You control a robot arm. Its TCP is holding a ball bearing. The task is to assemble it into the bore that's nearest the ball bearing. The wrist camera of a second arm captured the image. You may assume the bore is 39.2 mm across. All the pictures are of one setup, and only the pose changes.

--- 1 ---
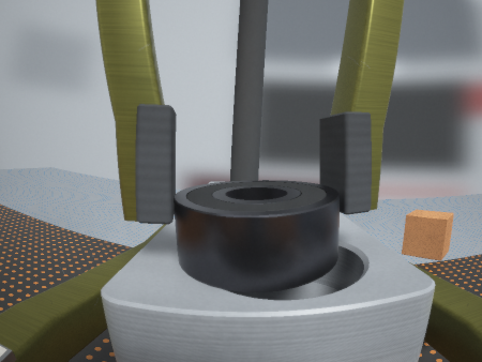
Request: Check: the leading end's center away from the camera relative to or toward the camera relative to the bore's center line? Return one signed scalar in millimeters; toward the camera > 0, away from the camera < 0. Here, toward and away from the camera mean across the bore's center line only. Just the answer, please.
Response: -0.9

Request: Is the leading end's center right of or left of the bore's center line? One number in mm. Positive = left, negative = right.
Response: 5.8

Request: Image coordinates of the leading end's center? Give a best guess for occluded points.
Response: (258, 253)

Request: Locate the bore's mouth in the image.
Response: (282, 258)

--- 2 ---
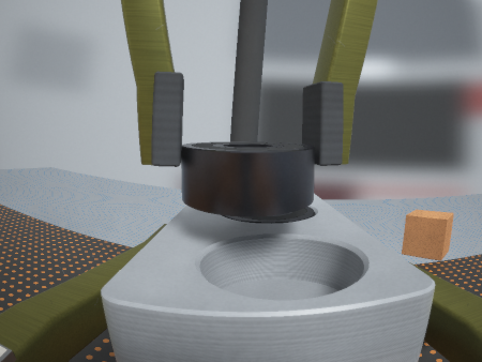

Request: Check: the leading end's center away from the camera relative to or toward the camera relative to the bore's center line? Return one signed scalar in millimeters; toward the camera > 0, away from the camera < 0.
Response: -18.2

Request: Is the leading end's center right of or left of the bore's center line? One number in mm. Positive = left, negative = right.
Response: 9.1

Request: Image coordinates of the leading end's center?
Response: (247, 197)

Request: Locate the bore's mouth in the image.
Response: (282, 258)

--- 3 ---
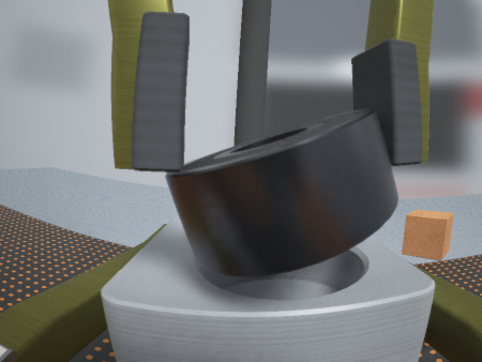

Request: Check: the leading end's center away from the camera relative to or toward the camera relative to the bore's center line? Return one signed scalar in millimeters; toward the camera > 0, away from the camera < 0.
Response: 14.7

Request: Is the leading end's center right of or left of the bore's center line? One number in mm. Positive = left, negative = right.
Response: -2.4

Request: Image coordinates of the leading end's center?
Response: (294, 218)

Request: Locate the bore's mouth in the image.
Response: (282, 258)

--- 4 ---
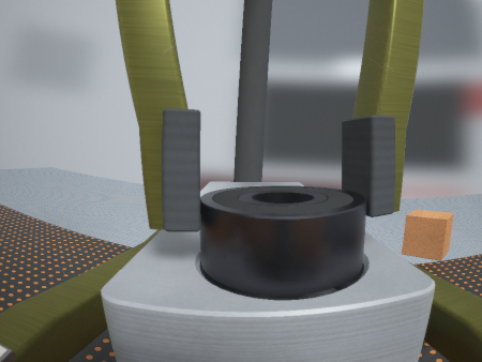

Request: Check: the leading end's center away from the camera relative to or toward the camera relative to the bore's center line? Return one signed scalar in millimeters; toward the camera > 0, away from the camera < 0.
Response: 0.0

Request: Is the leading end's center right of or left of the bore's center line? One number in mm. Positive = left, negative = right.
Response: 0.0

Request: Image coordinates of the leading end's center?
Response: (282, 258)

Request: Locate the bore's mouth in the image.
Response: (282, 258)

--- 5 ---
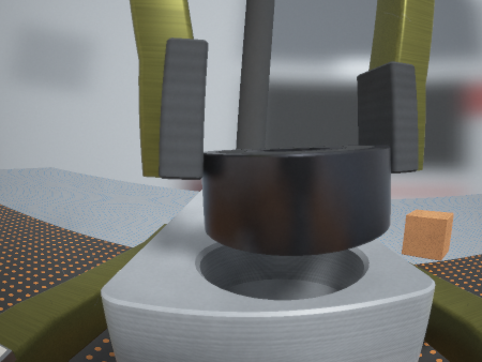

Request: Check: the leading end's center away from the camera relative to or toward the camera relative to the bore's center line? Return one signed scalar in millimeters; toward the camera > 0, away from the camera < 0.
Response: 7.2

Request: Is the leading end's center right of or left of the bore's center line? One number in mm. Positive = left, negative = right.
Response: -3.3

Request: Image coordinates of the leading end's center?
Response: (297, 221)

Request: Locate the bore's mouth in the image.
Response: (282, 258)

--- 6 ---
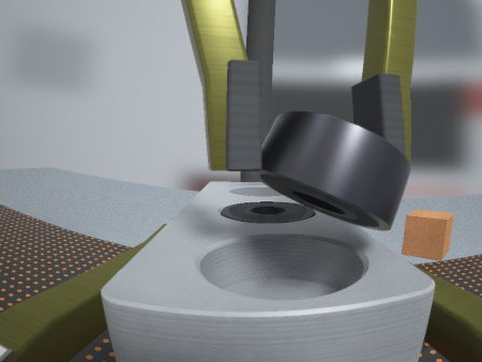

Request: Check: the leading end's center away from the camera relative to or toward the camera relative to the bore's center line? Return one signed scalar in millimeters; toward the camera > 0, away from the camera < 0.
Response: -5.5

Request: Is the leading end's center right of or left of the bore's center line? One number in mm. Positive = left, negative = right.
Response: -8.6

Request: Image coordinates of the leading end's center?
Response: (318, 203)

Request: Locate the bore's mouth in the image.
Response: (282, 258)

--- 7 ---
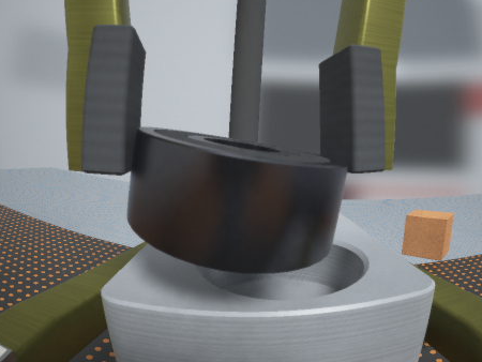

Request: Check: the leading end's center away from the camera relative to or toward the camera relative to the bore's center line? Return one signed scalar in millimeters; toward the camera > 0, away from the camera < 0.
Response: 13.5

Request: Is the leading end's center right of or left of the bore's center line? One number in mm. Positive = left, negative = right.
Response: 10.9

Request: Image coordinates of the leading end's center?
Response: (230, 224)

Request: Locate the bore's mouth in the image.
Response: (282, 258)

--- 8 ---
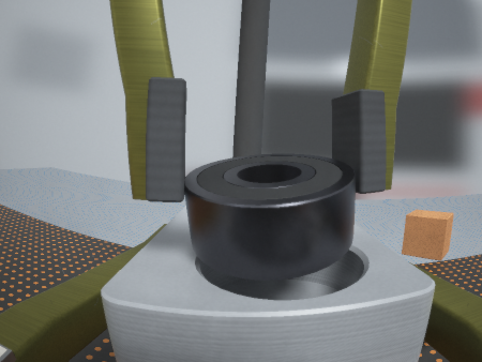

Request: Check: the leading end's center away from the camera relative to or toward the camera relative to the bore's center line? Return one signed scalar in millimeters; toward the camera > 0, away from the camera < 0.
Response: -0.9

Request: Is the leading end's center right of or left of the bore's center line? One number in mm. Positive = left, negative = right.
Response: 2.4

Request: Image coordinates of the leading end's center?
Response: (272, 232)

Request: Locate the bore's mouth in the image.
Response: (282, 258)
